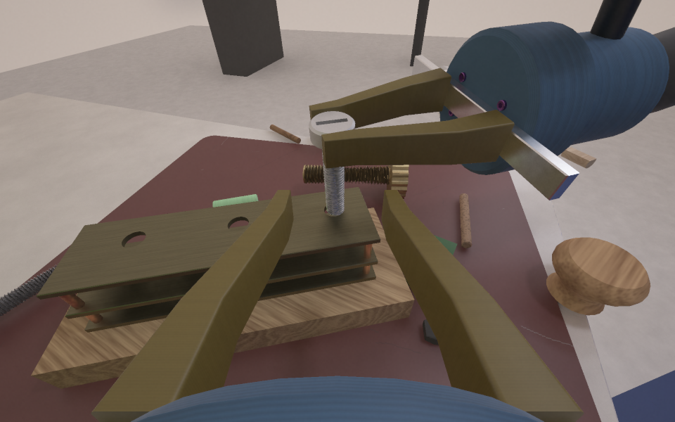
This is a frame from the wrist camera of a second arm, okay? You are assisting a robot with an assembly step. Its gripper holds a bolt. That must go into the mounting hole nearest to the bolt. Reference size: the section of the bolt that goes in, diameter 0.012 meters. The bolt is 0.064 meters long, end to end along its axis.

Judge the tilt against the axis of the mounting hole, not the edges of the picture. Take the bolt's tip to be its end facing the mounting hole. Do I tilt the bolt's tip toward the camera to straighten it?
Yes.

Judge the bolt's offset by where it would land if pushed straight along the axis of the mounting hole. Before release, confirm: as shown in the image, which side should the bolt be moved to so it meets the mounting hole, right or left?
Left
